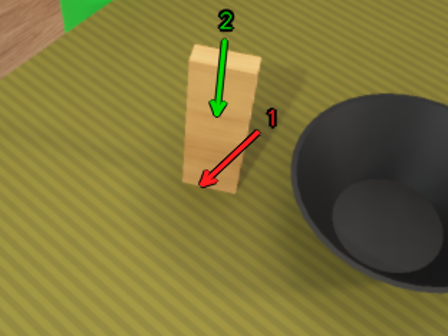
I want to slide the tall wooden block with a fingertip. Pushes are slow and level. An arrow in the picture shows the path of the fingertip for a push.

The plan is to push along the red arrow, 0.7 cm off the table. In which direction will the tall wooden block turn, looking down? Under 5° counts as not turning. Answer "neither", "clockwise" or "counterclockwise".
clockwise
